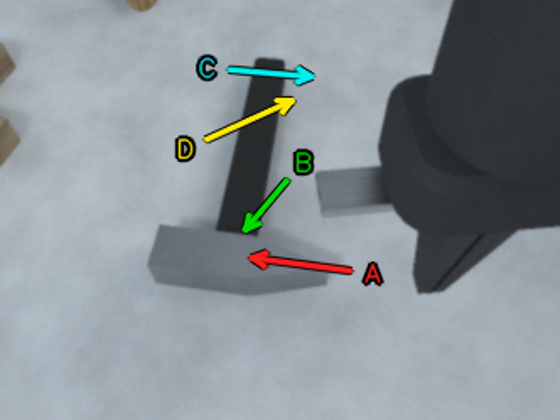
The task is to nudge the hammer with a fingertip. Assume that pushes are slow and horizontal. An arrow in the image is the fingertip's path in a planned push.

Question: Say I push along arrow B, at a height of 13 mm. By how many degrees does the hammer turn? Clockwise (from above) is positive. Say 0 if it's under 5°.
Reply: -15
